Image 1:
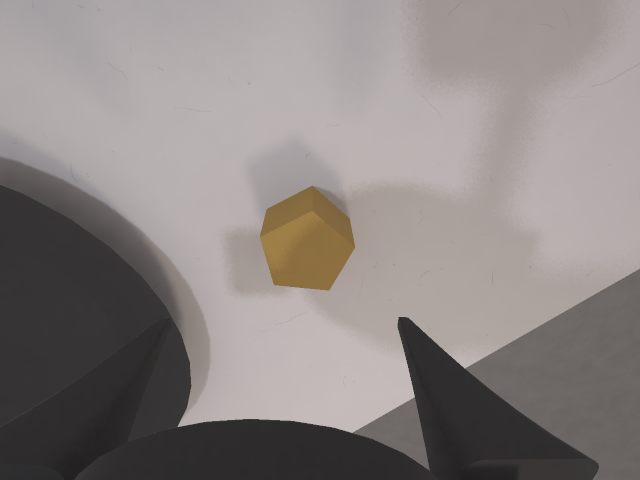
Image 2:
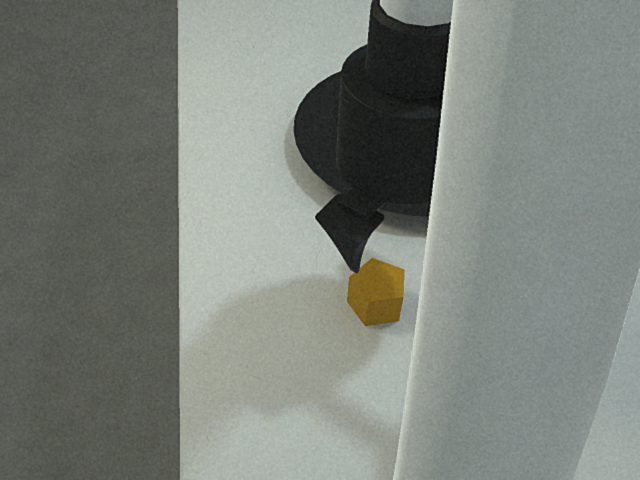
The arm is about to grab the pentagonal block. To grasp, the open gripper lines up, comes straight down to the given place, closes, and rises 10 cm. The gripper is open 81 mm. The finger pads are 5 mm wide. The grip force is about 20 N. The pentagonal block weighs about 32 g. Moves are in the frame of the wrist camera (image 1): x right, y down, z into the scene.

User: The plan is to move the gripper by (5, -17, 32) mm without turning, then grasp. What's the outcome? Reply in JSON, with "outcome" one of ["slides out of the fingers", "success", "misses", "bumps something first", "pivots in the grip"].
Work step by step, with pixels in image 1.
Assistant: Open fingertips: (211, 267) and (394, 266)
Their height above the table: 35 mm
Way in: clear.
Between the pads: nothing. They close 6 mm short of it.
Answer: {"outcome": "misses"}
